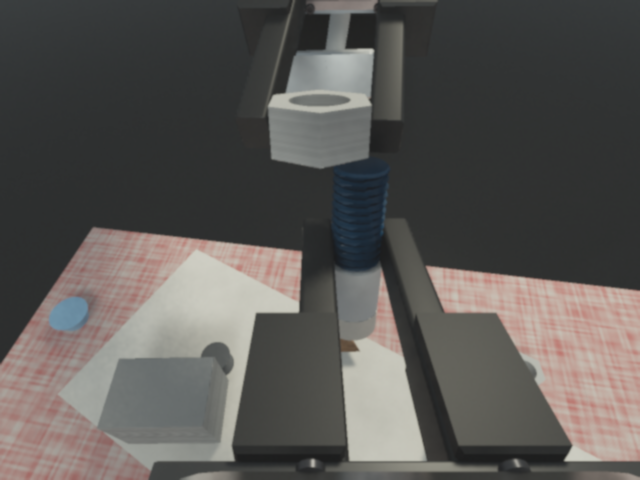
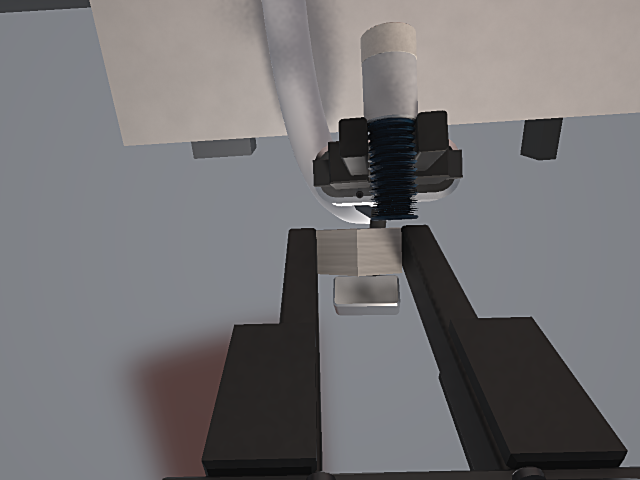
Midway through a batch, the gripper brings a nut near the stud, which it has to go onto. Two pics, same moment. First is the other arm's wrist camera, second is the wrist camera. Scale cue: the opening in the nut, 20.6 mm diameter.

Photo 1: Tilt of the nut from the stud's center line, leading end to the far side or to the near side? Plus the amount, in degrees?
1° to the near side
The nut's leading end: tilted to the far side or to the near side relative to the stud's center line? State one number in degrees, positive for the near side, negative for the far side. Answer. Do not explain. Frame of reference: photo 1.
1
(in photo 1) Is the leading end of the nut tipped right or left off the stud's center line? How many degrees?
1° right
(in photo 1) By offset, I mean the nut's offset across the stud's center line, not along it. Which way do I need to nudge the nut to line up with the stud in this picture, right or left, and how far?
Right, 14.8 mm
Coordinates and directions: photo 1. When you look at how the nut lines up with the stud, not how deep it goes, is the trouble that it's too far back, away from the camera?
Yes
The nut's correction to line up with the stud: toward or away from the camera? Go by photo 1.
Toward
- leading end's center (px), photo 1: (319, 150)
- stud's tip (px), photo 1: (361, 164)
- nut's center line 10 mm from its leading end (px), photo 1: (319, 121)
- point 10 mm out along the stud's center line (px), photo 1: (363, 135)
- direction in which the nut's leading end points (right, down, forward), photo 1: [0.01, 0.86, 0.51]
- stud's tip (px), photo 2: (394, 219)
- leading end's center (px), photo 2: (358, 228)
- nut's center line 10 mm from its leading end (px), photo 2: (359, 253)
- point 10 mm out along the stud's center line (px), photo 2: (395, 244)
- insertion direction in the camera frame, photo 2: [-0.04, -1.00, -0.03]
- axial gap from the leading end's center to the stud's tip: 3.1 mm
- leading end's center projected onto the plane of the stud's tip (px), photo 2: (358, 221)
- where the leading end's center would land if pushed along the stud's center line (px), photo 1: (319, 158)
